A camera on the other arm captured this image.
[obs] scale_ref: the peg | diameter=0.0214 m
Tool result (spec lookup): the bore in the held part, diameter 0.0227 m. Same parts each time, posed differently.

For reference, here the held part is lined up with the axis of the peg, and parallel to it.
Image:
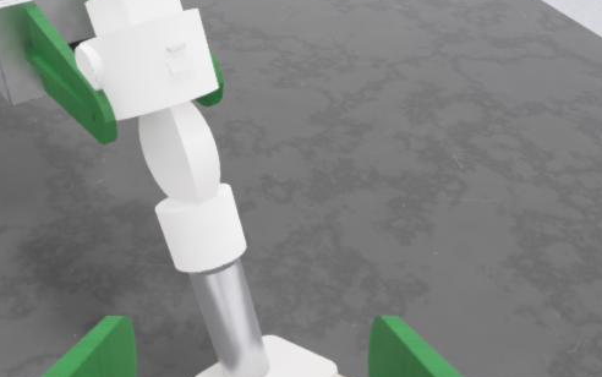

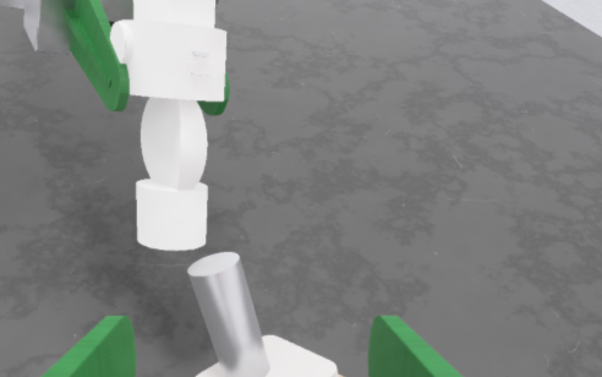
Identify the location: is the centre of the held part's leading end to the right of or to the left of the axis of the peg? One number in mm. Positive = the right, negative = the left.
-13
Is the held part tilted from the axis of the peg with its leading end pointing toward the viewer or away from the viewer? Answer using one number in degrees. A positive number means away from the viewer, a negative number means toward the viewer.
-1

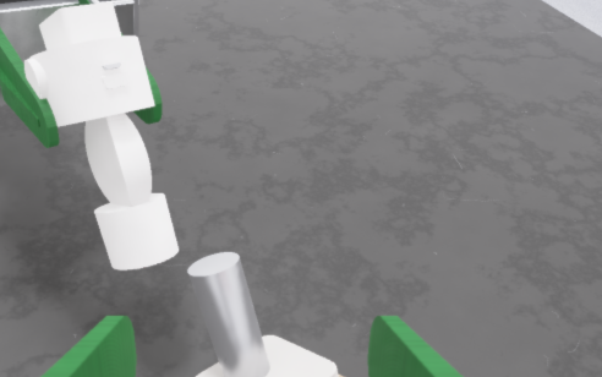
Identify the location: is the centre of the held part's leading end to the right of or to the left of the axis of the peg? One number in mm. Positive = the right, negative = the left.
-26
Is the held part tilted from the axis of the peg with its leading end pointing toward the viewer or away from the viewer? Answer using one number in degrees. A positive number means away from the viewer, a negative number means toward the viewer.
-3

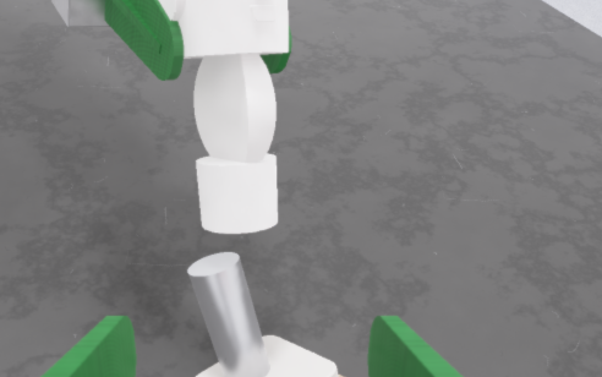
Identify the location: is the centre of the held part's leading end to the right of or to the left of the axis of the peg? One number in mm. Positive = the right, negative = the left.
14
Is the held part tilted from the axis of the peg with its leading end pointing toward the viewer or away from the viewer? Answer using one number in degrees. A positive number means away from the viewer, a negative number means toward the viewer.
-2

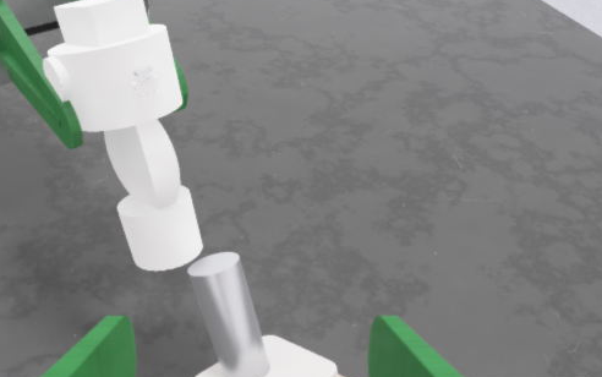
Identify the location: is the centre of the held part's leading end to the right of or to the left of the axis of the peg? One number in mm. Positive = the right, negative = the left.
-16
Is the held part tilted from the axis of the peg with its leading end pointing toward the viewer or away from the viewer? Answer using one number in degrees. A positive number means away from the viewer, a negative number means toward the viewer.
9
